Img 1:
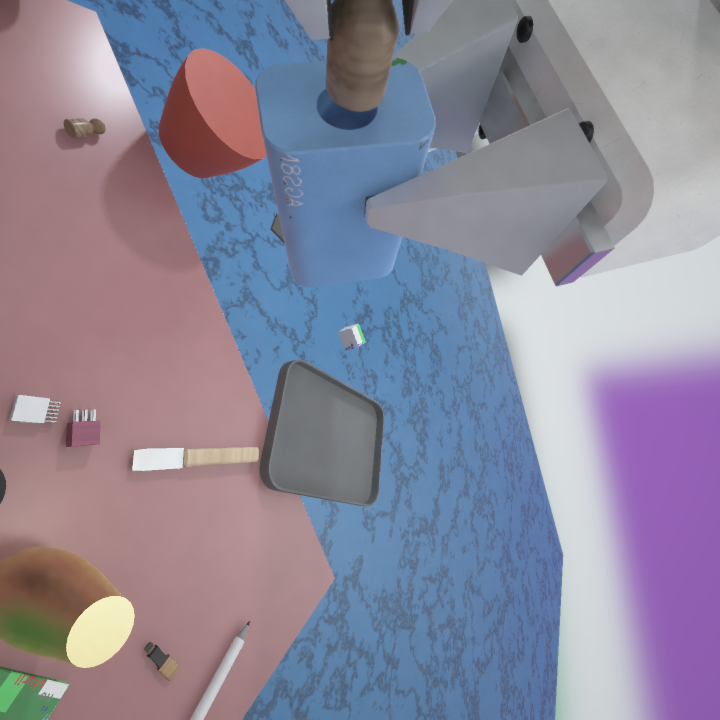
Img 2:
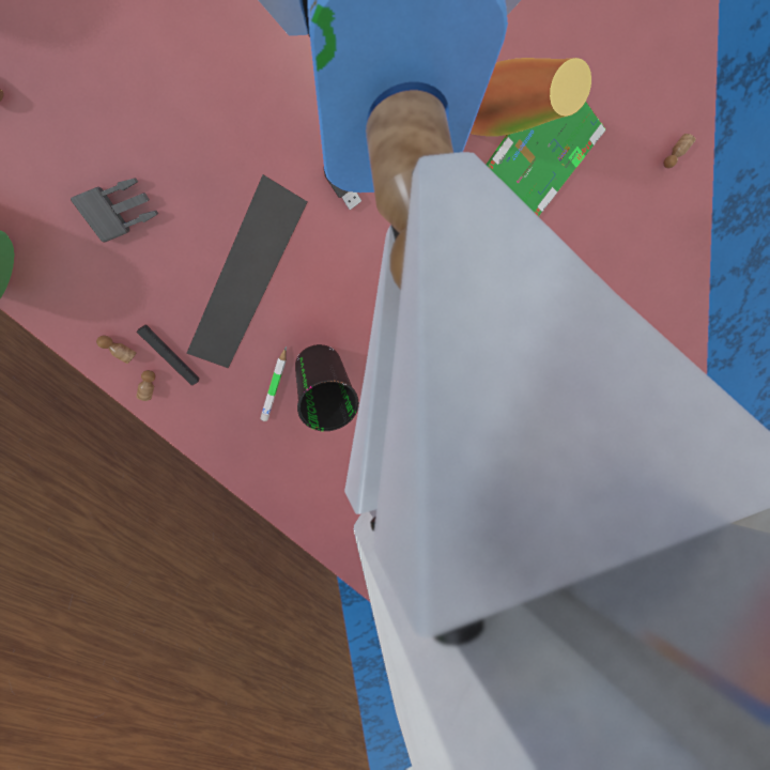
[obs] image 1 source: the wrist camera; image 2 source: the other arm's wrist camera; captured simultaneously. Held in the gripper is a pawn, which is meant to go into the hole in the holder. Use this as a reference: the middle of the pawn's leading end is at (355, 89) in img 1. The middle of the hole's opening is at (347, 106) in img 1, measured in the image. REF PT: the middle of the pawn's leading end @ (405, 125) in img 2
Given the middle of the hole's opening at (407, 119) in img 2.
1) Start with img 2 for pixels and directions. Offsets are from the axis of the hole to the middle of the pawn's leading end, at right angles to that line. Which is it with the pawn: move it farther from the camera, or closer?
Move it farther from the camera, 2 mm.
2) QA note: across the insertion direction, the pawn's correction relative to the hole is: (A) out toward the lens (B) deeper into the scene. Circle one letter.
B
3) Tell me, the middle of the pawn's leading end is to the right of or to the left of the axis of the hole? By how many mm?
0 mm
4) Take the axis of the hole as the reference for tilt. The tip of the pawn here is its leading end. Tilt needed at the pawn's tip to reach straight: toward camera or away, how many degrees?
Toward, 3°
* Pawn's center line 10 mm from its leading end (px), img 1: (362, 36)
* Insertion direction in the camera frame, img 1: [-0.07, 0.29, 0.95]
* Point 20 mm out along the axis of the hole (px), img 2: (419, 236)
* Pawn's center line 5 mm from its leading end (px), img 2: (410, 153)
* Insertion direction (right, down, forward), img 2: [-0.08, -0.99, 0.15]
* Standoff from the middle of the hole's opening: 3 mm
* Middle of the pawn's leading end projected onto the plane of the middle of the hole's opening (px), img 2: (403, 109)
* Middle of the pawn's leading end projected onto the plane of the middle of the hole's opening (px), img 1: (354, 102)
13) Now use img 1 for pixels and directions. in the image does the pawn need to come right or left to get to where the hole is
left
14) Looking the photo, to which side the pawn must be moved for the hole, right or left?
Left
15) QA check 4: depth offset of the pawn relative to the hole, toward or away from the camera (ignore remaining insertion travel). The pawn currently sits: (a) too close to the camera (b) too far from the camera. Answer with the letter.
b
